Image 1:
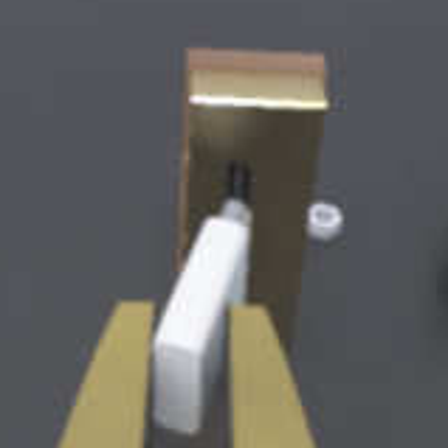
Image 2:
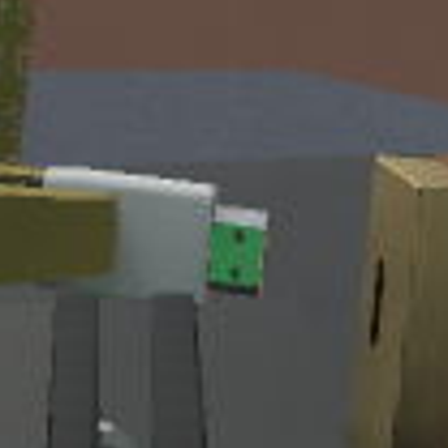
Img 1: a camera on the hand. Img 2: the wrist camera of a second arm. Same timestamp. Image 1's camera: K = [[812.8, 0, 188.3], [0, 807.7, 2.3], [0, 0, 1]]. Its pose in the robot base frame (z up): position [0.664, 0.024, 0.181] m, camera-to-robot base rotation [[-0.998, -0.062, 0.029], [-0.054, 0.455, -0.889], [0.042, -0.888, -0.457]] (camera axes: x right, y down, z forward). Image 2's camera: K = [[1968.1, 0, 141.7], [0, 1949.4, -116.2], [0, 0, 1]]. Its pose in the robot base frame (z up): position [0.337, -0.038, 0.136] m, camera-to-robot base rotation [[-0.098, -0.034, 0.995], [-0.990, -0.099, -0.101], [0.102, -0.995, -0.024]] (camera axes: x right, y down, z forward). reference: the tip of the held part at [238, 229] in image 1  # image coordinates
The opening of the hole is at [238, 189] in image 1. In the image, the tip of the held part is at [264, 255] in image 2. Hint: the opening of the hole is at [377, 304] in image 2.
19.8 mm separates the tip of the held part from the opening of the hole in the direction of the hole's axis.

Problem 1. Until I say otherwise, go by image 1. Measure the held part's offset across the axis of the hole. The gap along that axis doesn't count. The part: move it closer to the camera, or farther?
Farther

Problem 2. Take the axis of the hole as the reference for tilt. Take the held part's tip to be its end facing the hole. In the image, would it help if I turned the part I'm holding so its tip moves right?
No

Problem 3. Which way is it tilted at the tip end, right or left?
right

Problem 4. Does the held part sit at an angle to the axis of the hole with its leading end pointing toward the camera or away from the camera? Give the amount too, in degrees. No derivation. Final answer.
2 degrees away

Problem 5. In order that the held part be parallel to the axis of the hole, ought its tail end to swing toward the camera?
no
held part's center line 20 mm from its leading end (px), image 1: [208, 305]
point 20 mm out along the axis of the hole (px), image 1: [241, 255]
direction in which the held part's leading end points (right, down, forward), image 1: [0.31, -0.43, 0.85]
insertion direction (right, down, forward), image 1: [0.02, -0.46, 0.89]
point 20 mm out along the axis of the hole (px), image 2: [260, 295]
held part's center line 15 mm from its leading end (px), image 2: [174, 243]
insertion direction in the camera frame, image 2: [0.99, 0.10, 0.13]
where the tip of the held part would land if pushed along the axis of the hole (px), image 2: [380, 264]
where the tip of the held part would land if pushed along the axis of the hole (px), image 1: [235, 165]

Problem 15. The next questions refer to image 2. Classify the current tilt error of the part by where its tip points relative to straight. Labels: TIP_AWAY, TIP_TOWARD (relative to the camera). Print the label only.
TIP_TOWARD

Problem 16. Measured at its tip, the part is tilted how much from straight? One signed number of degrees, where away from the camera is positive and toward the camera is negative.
-16°
